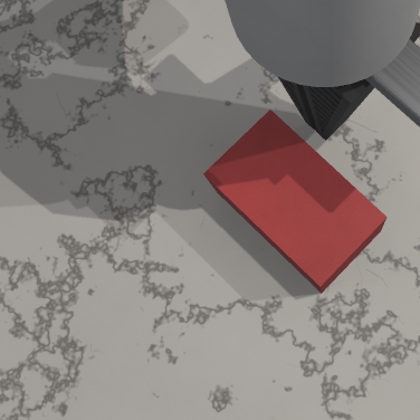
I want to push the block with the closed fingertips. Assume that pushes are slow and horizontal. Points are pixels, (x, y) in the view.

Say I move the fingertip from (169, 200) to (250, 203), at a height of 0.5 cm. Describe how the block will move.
It slides, and turns clockwise by about 10° (seen from above).
